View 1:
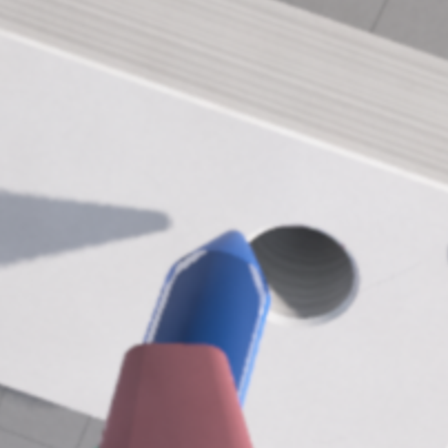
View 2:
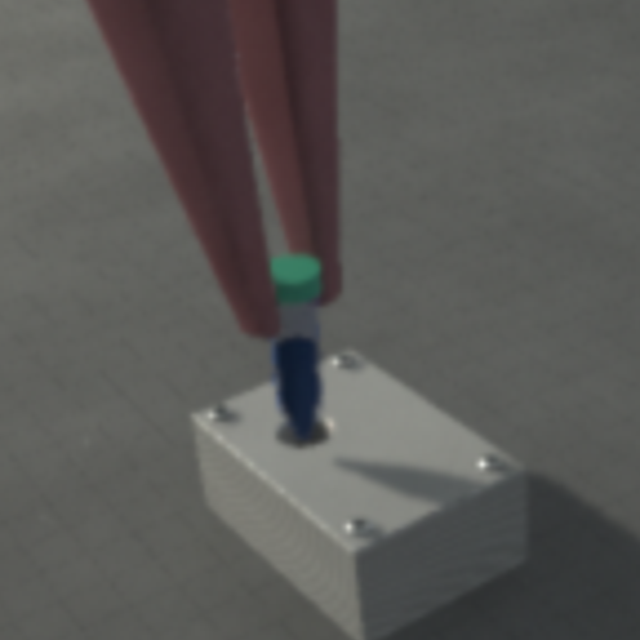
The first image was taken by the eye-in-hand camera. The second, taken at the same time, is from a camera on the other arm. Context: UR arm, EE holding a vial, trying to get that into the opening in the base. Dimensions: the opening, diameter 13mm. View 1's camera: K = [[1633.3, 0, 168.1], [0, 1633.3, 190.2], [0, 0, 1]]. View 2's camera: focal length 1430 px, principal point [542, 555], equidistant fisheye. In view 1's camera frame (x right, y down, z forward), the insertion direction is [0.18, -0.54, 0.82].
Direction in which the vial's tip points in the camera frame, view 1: [0.21, -0.54, 0.82]
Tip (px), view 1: [233, 240]
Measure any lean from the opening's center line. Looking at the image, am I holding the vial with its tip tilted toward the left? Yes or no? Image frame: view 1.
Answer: No
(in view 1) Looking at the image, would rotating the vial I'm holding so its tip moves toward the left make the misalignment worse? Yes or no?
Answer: No
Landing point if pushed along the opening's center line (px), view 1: [239, 217]
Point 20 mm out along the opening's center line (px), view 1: [272, 391]
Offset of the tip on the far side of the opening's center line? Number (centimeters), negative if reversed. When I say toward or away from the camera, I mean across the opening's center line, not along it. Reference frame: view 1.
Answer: -0.61
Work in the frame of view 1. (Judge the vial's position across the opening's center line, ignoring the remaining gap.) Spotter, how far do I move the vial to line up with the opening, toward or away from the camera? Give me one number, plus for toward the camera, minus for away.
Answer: -6.1 mm
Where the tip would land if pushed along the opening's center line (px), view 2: [305, 453]
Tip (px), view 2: [303, 438]
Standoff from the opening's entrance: 0.44 cm
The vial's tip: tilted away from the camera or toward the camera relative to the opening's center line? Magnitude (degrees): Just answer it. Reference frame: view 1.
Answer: 0°
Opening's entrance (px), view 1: [295, 276]
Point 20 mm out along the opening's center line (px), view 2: [296, 359]
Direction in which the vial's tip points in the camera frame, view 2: [-0.02, 0.77, 0.64]
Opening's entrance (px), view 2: [304, 430]
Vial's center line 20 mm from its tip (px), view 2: [297, 365]
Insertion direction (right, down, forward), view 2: [0.00, 0.78, 0.63]
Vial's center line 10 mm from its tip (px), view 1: [216, 294]
